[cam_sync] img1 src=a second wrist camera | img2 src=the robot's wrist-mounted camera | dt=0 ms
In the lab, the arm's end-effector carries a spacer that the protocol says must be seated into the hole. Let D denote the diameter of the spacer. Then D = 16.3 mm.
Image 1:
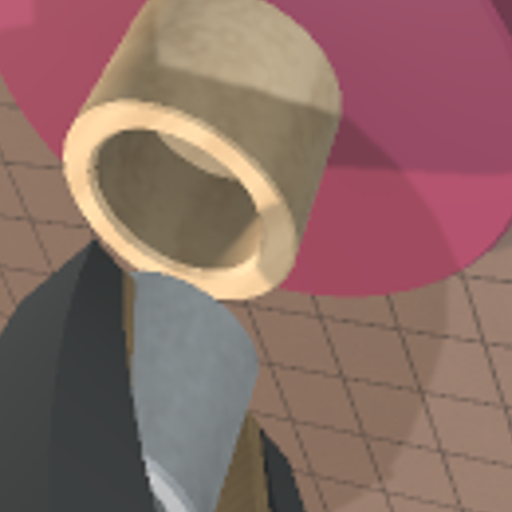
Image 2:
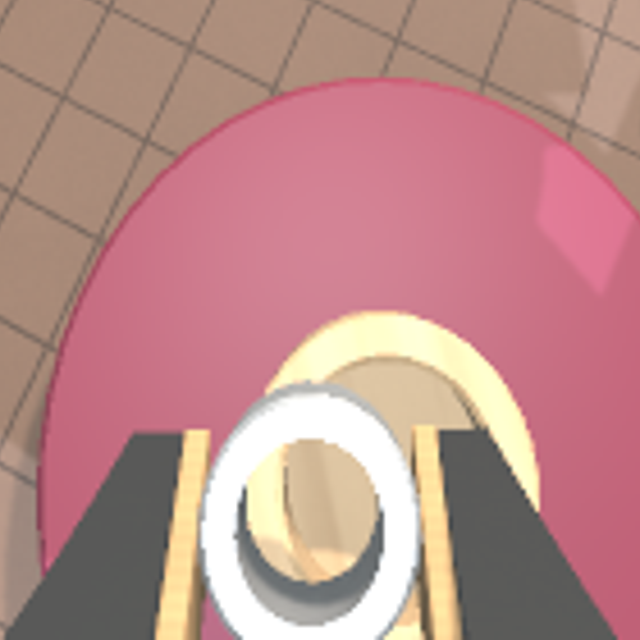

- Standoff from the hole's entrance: 9 mm
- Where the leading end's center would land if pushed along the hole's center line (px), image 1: (211, 254)
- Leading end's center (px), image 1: (180, 334)
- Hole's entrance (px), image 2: (389, 490)
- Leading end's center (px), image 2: (312, 497)
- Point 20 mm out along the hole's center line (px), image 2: (401, 529)

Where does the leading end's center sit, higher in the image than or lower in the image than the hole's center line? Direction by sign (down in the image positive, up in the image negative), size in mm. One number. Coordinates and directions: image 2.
-1
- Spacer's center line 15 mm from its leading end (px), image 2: (309, 529)
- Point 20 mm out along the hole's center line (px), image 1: (88, 394)
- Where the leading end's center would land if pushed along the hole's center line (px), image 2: (313, 482)
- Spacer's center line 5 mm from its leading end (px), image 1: (160, 384)
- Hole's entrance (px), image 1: (173, 205)
